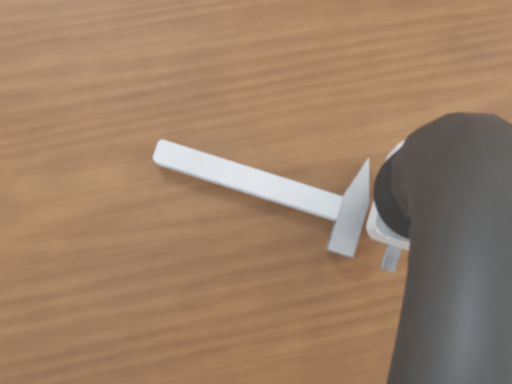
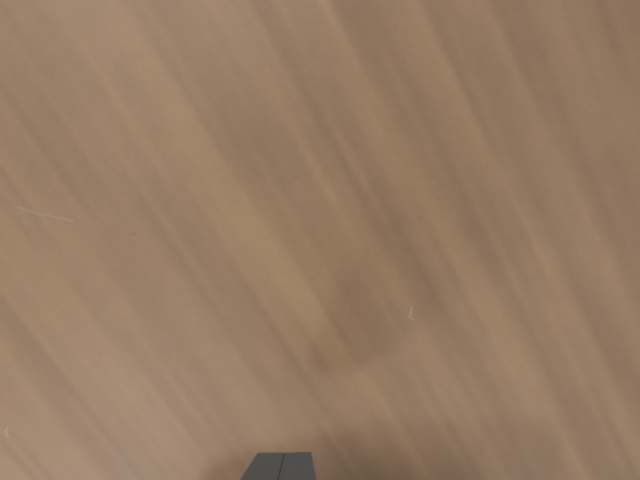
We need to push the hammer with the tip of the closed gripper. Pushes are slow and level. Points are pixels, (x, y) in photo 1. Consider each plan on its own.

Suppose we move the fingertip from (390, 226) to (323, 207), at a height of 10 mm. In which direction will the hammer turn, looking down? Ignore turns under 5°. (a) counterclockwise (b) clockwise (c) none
c

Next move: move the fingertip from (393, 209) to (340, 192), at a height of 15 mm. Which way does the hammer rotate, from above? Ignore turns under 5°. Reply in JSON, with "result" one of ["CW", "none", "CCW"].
{"result": "CCW"}

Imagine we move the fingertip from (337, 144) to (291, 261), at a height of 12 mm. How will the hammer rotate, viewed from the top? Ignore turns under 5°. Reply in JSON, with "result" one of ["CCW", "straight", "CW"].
{"result": "CCW"}

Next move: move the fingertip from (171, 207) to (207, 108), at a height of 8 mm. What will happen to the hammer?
It slides, and turns clockwise by about 25° (seen from above).

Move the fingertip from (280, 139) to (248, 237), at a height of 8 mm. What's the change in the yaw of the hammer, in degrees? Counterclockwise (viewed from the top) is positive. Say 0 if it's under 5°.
43

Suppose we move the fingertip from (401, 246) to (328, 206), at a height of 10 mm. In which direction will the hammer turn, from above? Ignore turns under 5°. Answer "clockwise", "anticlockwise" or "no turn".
no turn

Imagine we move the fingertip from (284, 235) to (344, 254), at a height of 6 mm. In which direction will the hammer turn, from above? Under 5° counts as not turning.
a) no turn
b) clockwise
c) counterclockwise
c

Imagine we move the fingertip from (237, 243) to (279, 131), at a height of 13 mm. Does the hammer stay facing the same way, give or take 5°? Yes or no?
No

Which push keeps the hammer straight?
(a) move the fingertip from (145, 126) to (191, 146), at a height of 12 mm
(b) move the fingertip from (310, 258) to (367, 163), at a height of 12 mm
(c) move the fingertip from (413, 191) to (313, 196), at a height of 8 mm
(a)

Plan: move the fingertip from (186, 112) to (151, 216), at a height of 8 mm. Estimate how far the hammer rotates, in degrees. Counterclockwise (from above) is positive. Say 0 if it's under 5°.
25

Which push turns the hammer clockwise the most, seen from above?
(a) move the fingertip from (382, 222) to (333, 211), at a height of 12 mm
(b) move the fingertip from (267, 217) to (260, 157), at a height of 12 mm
(b)
